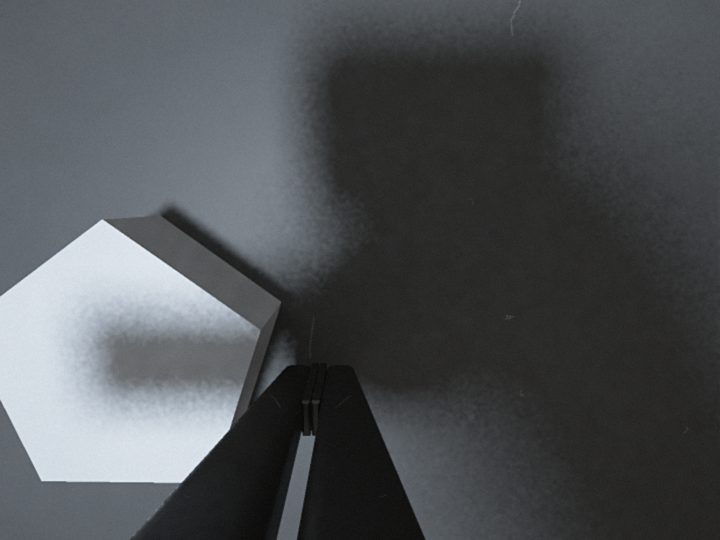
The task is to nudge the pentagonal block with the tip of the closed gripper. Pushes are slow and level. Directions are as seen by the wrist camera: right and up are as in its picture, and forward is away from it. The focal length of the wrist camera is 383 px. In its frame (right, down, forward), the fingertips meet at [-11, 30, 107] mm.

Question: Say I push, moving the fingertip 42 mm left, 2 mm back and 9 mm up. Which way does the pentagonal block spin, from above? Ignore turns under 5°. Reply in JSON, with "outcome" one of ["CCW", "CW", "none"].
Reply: {"outcome": "none"}
